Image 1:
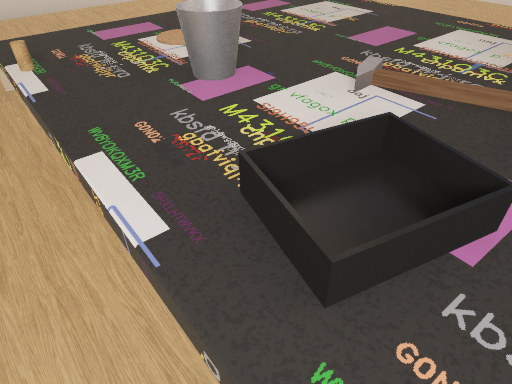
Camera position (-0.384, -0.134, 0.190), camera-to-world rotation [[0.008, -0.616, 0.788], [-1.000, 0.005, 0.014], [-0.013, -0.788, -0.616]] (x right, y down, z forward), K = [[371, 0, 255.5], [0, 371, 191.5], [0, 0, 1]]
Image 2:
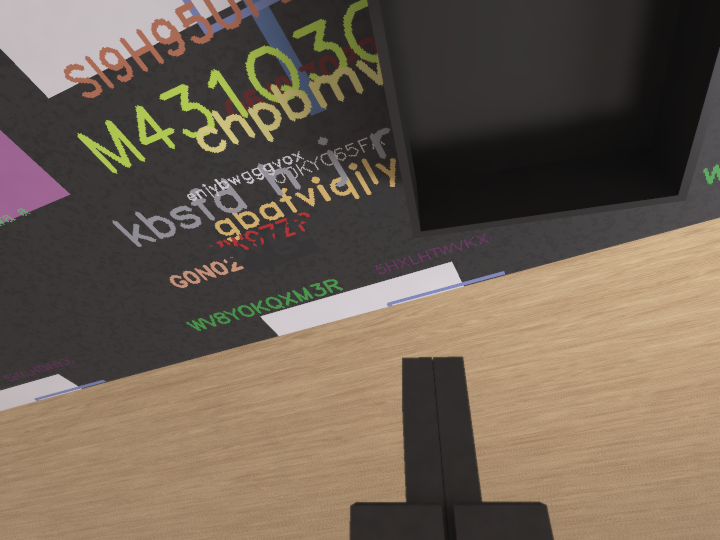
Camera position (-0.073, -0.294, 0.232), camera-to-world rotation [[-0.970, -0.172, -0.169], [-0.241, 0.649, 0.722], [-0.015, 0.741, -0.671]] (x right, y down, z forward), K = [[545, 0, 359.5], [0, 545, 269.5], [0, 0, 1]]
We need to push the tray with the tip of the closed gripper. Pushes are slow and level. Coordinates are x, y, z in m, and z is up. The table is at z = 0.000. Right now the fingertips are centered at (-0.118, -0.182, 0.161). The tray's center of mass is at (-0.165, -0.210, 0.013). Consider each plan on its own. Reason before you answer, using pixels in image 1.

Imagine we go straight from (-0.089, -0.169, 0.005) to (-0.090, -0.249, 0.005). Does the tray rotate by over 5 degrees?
Center of mass: (362, 196)
Path: (299, 153) to (385, 152)
Looking along the push, its line passes 0.076 m left of the center of mass.
Pushing on the left turns it clockwise.
Answer: Yes.

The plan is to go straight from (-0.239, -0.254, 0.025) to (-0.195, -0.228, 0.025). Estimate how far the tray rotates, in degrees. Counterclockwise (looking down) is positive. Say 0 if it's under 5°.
Center of mass: (362, 196)
Path: (469, 261) to (401, 211)
The line of the push goes through the center of mass.
That leaves almost no lever to turn it.
Answer: 0

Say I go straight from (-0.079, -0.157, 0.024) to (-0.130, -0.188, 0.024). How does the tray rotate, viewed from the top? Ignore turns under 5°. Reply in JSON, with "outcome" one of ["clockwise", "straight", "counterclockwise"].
Center of mass: (362, 196)
Path: (286, 130) to (328, 159)
The line of the push goes through the center of mass.
That leaves almost no lever to turn it.
Answer: {"outcome": "straight"}

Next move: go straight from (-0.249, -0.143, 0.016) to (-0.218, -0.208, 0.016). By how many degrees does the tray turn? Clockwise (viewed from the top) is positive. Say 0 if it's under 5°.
Center of mass: (362, 196)
Path: (278, 286) to (377, 245)
Looking along the push, its line passes 0.046 m right of the center of mass.
Pushing on the right turns it counterclockwise.
Answer: -19
